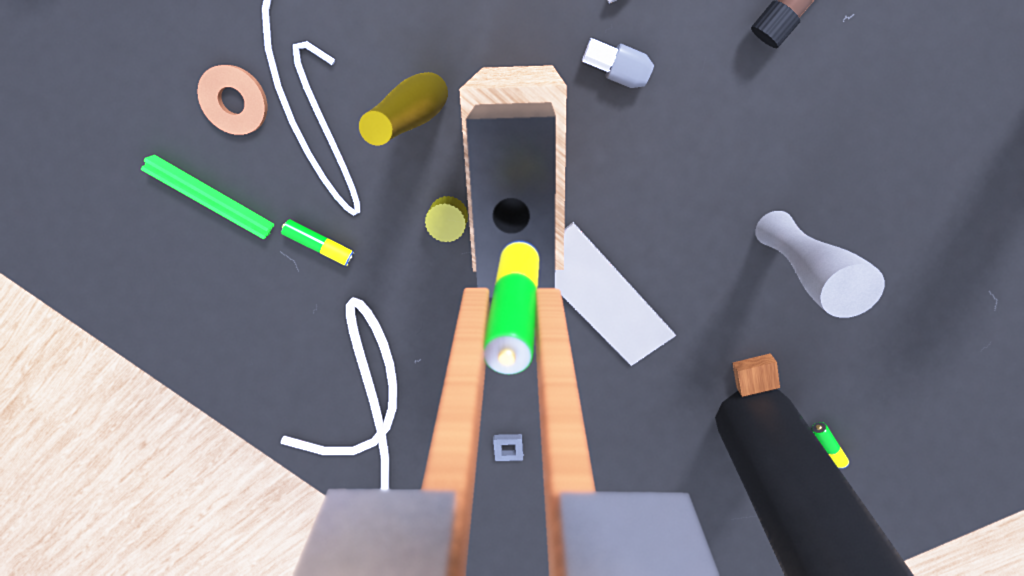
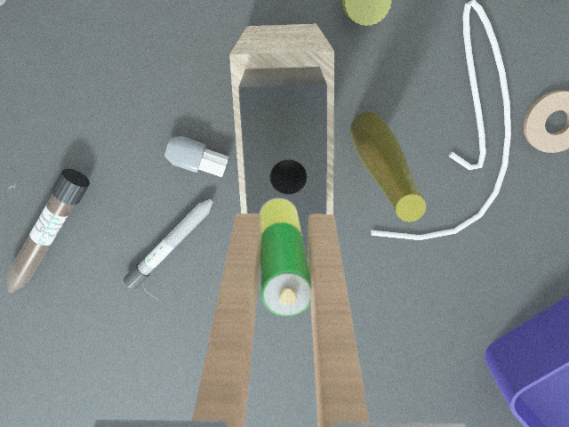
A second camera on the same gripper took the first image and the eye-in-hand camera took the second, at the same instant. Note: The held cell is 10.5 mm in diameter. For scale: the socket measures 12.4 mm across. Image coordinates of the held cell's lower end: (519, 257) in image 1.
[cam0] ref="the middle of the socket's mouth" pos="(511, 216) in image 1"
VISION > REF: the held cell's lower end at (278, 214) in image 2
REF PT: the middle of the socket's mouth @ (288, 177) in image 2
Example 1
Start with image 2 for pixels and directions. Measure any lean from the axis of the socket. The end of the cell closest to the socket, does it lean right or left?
It leans left.

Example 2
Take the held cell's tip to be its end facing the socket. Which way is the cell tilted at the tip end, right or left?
Left

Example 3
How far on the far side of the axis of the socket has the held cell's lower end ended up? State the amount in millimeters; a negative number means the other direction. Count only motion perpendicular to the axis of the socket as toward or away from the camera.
-1.1

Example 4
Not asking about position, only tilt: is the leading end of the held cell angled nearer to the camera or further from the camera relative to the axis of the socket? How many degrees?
Further, 3 deg

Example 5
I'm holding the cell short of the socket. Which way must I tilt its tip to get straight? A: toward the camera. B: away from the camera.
A
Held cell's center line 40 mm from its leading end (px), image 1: (508, 343)
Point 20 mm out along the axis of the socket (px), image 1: (509, 238)
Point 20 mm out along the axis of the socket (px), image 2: (289, 200)
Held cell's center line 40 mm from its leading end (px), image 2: (286, 284)
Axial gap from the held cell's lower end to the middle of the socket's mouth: 31.9 mm
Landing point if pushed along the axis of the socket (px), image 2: (278, 174)
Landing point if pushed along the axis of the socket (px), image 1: (521, 219)

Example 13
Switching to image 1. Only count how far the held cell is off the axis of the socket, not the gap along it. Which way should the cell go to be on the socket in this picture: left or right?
left

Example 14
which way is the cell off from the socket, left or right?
right
